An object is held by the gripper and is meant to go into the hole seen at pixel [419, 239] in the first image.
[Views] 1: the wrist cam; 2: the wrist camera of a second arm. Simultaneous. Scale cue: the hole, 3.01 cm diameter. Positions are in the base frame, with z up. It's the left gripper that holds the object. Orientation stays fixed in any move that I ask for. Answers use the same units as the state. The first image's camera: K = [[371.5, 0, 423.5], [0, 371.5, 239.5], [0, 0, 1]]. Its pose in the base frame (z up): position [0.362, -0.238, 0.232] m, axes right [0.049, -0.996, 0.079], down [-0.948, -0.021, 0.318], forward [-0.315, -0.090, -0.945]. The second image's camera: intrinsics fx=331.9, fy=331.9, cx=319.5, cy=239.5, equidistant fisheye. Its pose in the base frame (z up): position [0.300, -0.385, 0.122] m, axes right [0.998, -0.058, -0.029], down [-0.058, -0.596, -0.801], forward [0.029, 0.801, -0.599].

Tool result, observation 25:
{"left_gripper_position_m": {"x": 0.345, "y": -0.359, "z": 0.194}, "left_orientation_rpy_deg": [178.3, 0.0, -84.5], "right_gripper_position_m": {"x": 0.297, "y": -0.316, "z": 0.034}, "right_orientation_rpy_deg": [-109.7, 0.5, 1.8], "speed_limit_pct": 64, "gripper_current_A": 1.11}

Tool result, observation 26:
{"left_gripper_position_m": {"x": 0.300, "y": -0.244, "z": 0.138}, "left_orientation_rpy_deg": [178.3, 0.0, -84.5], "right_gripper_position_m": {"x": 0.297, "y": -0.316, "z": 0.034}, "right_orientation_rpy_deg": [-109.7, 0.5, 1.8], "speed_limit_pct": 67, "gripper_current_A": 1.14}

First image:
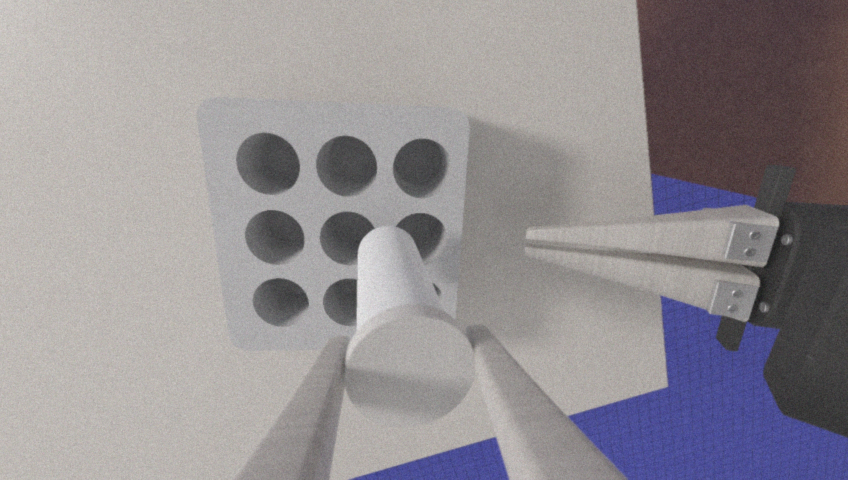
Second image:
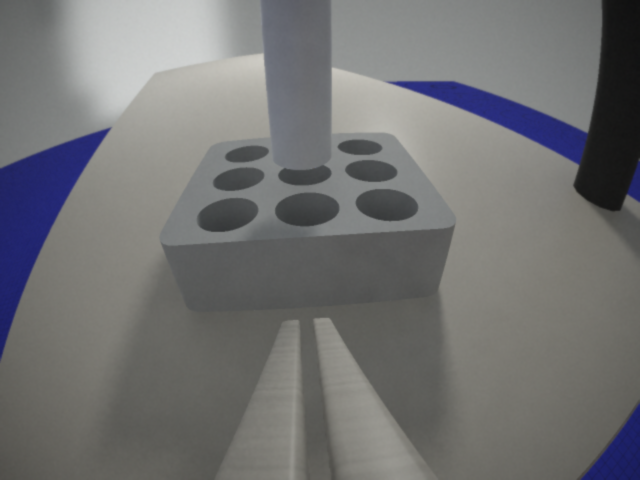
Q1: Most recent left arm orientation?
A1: [178.3, 0.0, -84.5]

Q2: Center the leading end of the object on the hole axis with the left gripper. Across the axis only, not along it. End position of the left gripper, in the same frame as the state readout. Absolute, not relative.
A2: {"x": 0.301, "y": -0.261, "z": 0.138}
